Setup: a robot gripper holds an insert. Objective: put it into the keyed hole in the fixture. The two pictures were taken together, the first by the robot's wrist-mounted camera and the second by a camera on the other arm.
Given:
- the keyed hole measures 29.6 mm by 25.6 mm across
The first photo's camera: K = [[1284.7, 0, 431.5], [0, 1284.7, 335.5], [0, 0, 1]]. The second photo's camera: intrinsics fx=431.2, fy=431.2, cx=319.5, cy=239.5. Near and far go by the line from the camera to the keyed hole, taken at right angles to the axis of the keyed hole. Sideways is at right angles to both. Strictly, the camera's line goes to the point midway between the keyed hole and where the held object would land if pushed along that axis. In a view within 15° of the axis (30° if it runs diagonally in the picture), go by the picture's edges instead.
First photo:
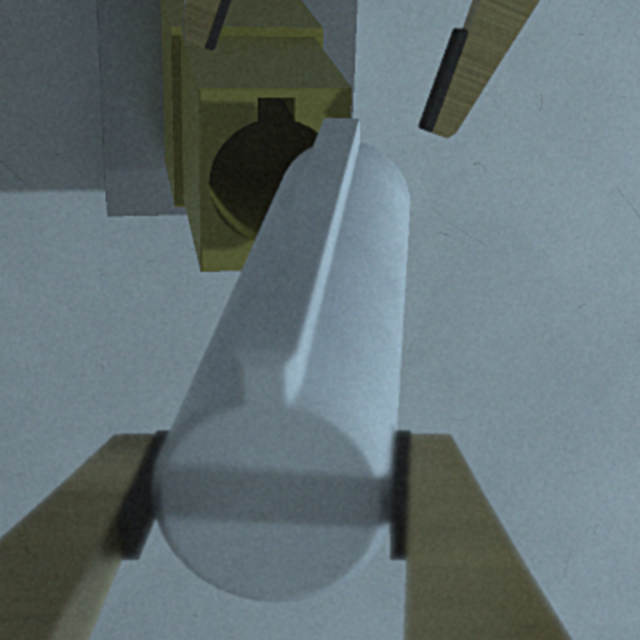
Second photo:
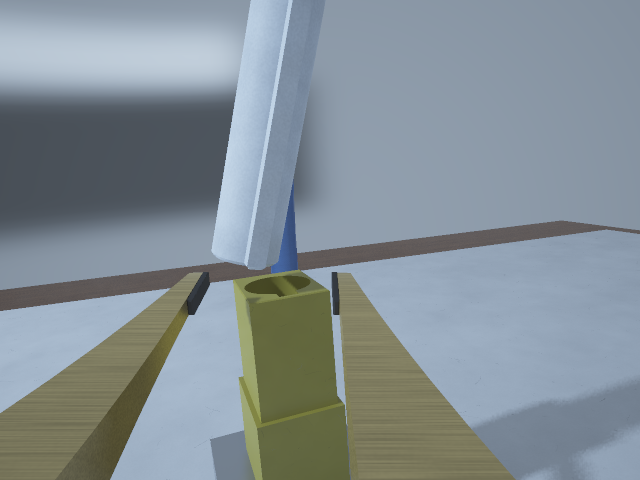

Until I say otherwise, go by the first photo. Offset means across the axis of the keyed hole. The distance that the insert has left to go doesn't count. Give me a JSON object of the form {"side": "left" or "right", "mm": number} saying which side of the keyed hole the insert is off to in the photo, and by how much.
{"side": "right", "mm": 10}
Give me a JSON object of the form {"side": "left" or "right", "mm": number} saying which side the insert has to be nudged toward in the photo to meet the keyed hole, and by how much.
{"side": "left", "mm": 10}
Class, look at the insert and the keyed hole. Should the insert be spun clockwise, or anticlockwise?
clockwise
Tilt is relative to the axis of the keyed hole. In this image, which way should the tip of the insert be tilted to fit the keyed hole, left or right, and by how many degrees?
Left, 11.0 degrees
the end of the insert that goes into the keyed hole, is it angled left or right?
right
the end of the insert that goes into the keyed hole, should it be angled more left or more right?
left
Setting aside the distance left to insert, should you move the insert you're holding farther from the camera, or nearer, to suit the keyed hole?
Nearer
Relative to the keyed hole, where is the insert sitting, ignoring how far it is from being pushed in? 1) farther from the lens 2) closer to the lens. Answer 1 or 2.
1
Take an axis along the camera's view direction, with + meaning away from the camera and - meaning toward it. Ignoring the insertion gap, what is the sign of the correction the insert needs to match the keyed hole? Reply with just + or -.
-
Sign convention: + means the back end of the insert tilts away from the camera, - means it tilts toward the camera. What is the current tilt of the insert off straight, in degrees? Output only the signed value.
-10.4
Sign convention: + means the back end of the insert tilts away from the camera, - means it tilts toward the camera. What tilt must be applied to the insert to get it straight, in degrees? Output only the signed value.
+10.4
